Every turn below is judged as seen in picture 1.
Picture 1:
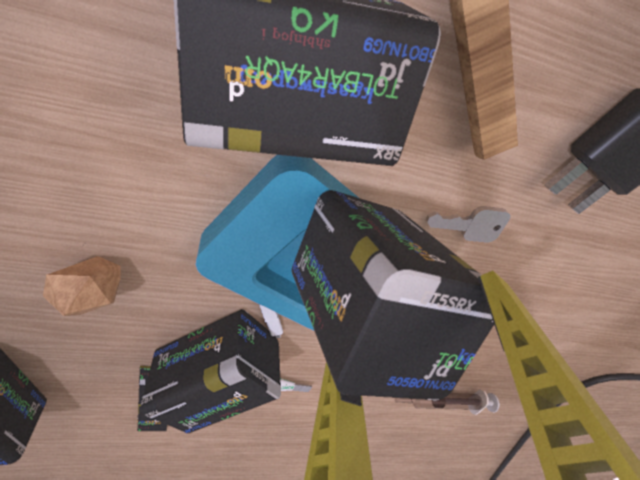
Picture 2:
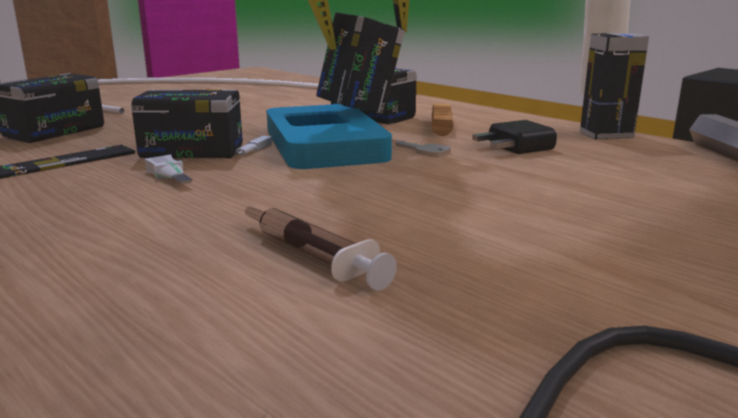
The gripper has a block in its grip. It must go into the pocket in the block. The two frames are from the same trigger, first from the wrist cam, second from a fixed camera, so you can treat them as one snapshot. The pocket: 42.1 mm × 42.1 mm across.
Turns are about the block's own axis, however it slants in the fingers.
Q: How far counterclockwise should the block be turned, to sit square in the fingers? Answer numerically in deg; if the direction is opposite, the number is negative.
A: -22
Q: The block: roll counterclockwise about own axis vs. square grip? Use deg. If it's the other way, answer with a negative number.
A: 22
